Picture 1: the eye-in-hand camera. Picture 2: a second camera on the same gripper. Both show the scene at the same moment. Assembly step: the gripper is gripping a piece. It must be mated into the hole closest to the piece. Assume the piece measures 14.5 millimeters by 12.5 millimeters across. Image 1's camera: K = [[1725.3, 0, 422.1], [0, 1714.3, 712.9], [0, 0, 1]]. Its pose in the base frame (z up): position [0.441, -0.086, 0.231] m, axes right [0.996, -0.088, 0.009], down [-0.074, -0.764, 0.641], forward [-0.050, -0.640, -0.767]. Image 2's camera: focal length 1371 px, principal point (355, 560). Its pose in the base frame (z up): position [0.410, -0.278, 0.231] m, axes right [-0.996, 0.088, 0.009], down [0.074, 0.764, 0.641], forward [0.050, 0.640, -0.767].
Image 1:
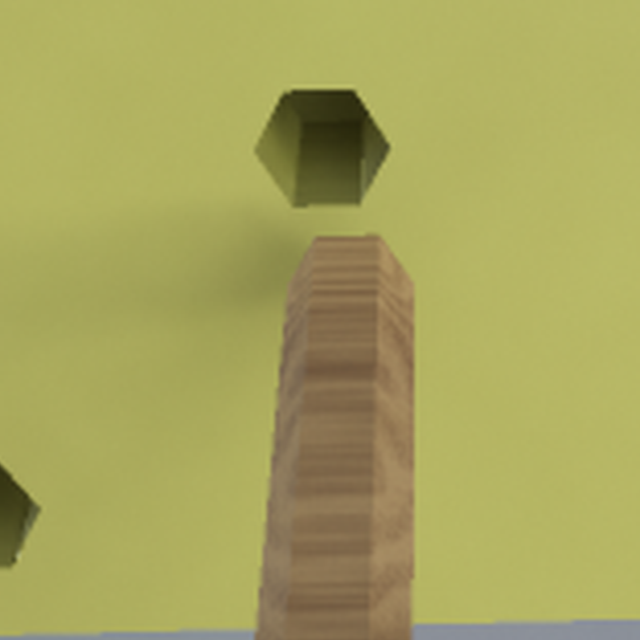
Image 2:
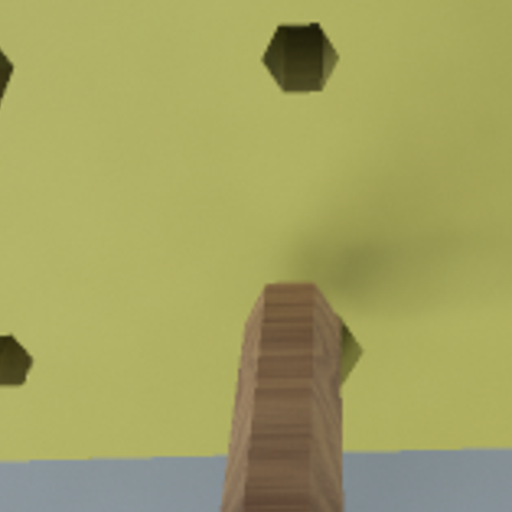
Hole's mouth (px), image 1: (322, 149)
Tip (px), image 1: (350, 284)
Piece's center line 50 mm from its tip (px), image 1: (336, 578)
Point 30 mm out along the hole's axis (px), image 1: (311, 264)
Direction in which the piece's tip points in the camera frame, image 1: [0.00, -0.73, 0.68]
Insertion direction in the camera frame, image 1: [-0.01, -0.64, 0.77]
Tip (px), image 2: (292, 321)
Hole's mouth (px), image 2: (315, 352)
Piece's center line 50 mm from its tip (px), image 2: (283, 484)
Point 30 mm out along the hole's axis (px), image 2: (312, 460)
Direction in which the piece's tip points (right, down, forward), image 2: [-0.02, -0.54, 0.84]
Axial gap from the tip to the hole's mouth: 10 mm
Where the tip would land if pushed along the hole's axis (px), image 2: (294, 288)
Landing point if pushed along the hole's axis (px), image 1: (352, 245)
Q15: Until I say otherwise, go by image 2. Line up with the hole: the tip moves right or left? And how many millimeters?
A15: Right, 4 mm
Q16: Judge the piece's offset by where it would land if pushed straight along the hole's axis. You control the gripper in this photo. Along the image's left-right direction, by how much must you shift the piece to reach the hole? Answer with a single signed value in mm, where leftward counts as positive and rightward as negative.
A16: -4 mm
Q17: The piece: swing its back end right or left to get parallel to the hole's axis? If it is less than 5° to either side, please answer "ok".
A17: ok
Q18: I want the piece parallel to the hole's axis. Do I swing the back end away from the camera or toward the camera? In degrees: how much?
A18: Away, 7.1°
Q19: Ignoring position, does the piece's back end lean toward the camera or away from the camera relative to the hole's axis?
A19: Toward
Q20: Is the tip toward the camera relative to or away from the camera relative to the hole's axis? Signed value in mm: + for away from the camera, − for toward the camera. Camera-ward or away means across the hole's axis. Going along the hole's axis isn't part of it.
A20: -12
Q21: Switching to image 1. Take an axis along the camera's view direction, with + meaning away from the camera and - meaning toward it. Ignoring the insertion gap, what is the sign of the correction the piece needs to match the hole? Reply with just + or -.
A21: -
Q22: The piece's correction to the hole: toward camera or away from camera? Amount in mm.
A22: Toward camera, 11 mm.
